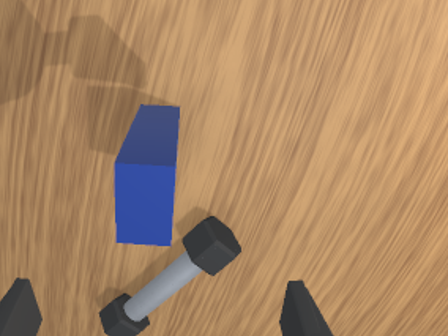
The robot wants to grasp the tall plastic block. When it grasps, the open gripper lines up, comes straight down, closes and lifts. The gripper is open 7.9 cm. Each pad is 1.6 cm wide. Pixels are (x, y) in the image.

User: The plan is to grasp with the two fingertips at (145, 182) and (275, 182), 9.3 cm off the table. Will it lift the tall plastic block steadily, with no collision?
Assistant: No
